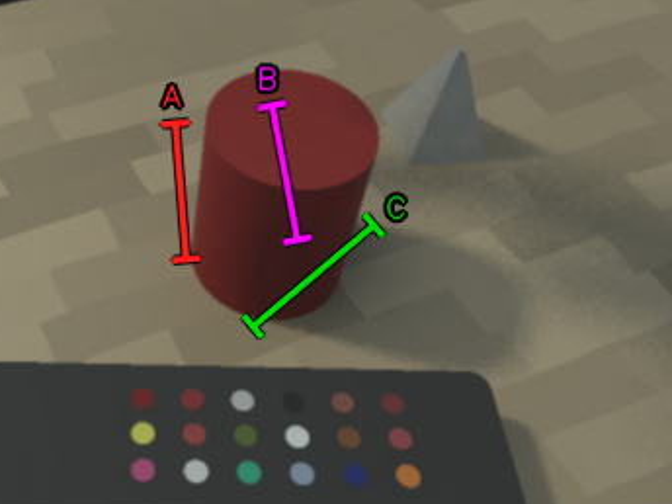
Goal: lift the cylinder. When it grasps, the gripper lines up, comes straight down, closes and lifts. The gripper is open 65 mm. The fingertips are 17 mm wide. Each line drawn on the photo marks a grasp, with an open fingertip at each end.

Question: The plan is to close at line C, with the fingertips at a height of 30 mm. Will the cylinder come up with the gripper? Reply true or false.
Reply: false
